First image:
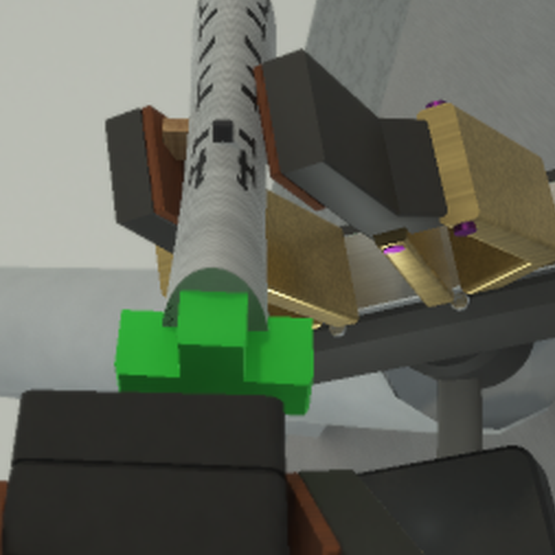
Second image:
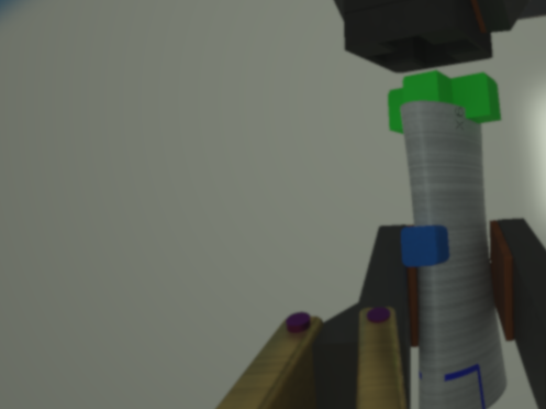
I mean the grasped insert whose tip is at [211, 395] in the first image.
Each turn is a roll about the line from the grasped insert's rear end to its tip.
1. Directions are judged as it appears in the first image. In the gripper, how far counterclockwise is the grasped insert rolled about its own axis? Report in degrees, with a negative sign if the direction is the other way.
-26
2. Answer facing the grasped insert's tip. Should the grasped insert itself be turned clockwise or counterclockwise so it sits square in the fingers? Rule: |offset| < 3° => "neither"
counterclockwise
